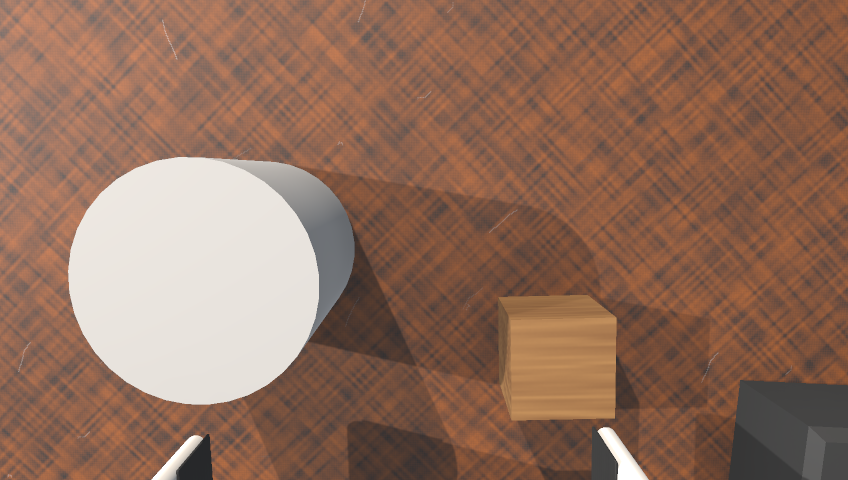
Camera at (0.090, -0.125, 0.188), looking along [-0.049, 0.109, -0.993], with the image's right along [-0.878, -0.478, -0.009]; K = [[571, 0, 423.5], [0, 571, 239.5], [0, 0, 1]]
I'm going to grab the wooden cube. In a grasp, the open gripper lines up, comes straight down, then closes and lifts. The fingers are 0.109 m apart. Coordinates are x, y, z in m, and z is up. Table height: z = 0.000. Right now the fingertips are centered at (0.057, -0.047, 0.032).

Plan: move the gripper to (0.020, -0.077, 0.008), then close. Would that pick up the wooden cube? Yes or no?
Yes
